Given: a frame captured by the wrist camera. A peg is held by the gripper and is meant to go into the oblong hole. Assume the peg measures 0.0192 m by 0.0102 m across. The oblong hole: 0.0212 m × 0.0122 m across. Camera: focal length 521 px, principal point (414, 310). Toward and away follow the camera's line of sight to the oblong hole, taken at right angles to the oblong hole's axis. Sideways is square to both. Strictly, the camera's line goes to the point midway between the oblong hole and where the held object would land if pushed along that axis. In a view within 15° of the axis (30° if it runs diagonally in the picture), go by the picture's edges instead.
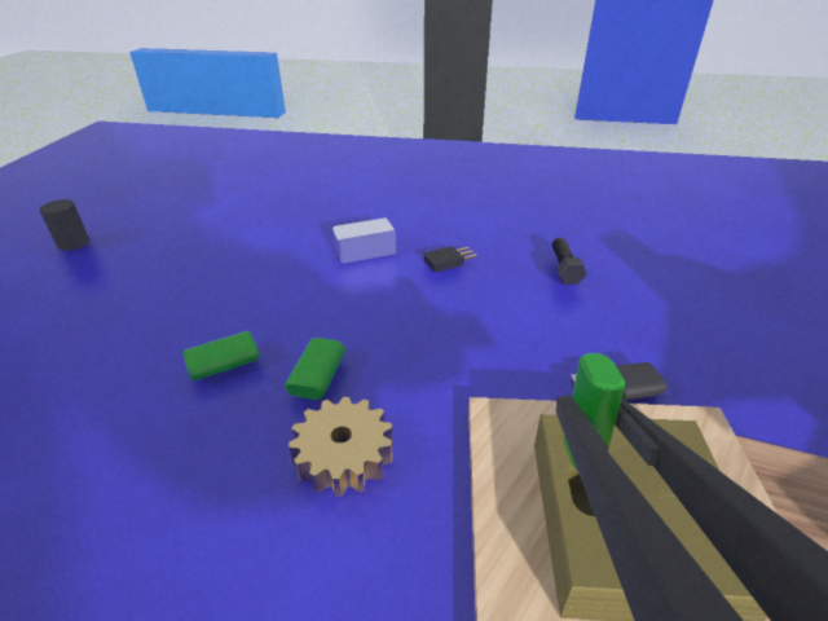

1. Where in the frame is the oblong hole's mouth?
(587, 487)

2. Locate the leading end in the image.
(582, 455)

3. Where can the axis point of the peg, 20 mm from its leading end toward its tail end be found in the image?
(593, 405)

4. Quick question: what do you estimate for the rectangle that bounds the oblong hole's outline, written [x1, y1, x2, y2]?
[566, 462, 609, 516]

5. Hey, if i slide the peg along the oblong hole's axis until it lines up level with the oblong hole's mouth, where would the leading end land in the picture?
(574, 483)

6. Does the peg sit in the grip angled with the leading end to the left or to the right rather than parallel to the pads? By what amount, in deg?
2 degrees left

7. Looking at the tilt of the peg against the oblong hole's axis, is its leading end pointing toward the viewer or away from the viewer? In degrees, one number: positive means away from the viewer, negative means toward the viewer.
-10

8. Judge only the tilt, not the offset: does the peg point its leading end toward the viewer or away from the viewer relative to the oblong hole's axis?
Toward

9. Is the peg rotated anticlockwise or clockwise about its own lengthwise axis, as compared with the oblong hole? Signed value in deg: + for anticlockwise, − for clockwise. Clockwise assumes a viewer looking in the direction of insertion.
+3

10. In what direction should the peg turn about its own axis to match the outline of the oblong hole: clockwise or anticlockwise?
Clockwise

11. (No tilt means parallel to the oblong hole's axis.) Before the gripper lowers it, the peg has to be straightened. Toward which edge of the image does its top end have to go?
Right

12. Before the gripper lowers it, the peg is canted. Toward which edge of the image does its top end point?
Left
